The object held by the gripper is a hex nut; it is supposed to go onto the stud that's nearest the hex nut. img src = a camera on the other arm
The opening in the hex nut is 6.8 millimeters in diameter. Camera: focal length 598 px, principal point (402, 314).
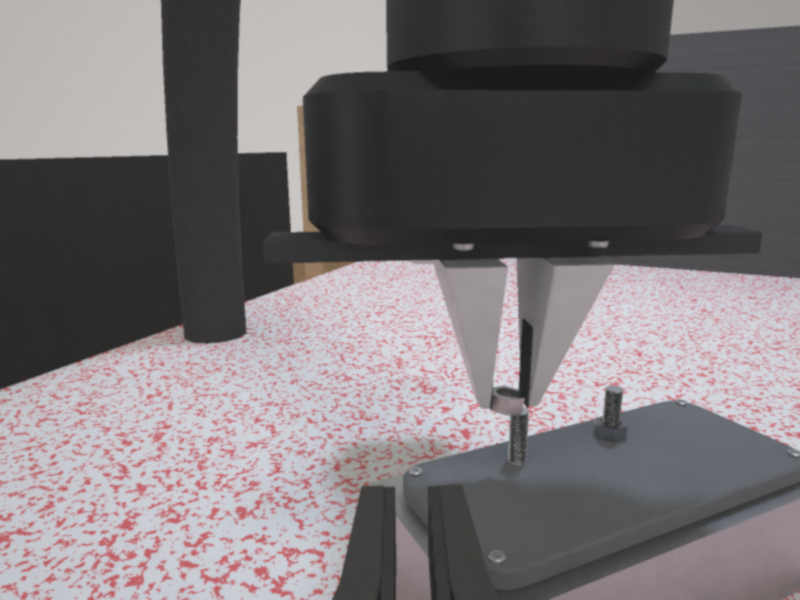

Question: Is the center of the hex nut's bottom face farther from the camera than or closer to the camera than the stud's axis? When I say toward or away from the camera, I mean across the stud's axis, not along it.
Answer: closer
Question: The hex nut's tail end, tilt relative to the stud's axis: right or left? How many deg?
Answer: 5° right
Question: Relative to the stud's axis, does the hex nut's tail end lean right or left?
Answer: right
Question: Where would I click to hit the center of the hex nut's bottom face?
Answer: (504, 408)
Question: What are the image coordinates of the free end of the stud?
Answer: (519, 410)
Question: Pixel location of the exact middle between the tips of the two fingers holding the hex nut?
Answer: (505, 402)
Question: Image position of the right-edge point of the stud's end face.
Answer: (529, 411)
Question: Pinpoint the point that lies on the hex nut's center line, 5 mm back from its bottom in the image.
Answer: (507, 392)
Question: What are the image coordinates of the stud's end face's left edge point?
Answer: (510, 409)
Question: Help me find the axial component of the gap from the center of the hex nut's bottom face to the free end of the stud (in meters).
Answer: 0.0038
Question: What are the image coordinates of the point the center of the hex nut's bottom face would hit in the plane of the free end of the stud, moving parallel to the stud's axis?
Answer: (504, 420)
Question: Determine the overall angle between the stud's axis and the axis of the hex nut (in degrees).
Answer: 5
